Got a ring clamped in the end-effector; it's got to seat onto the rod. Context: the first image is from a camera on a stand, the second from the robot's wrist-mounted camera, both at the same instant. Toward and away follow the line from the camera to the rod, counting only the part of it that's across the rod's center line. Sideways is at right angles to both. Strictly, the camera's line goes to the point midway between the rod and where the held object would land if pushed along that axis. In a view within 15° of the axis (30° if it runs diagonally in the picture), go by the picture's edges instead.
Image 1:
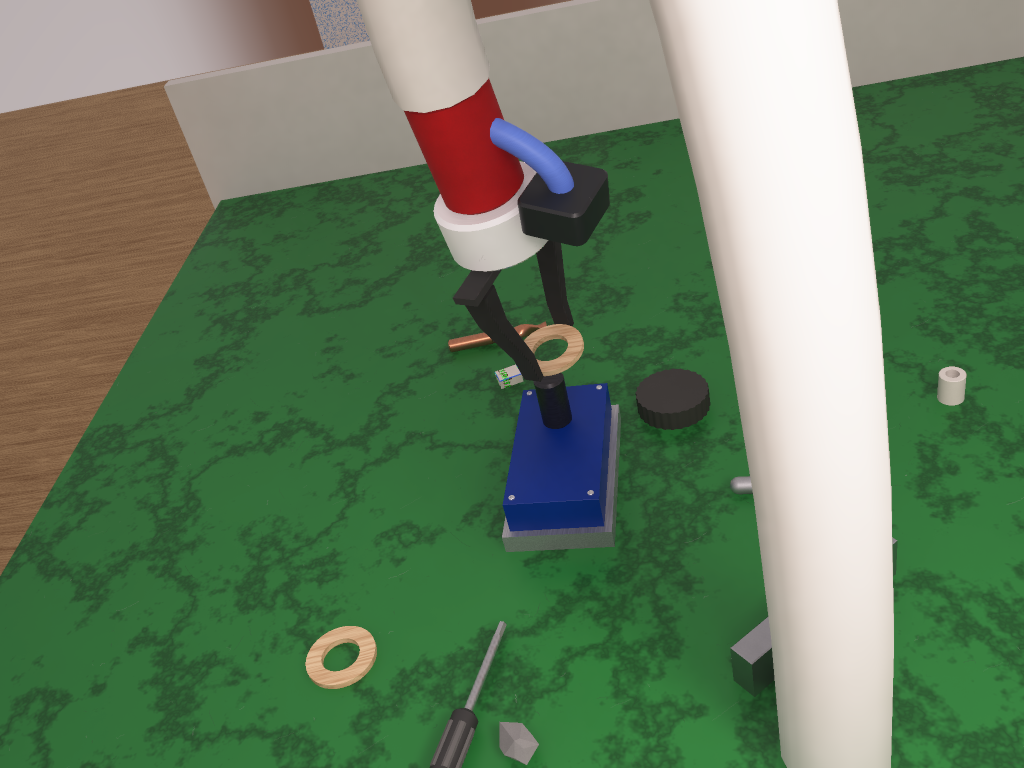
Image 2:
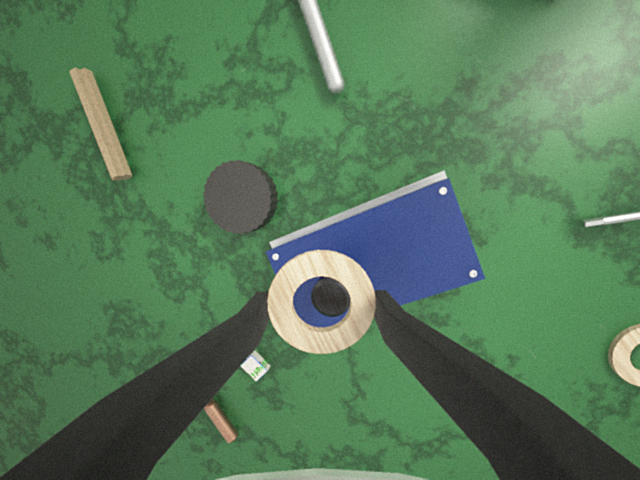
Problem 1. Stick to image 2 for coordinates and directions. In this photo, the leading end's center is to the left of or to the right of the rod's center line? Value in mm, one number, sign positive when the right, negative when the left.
-3

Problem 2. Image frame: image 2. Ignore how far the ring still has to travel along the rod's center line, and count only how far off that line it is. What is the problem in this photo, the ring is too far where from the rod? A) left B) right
A

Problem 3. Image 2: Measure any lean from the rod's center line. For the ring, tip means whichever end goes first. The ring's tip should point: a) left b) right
b

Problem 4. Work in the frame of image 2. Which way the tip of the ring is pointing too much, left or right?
It points too much to the left.

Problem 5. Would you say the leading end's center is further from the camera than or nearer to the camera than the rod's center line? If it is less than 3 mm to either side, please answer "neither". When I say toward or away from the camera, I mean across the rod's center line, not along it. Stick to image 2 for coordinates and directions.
Nearer

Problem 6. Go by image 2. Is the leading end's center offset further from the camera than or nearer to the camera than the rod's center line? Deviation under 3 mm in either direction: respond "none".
Nearer
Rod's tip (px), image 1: (548, 376)
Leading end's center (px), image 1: (551, 352)
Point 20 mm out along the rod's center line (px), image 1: (542, 353)
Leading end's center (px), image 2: (321, 300)
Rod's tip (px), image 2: (330, 298)
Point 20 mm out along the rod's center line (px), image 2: (323, 314)
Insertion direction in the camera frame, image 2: [0.18, -0.16, 0.97]
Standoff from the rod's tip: 22 mm
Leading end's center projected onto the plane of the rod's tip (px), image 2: (329, 285)
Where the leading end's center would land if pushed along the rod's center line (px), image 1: (557, 378)
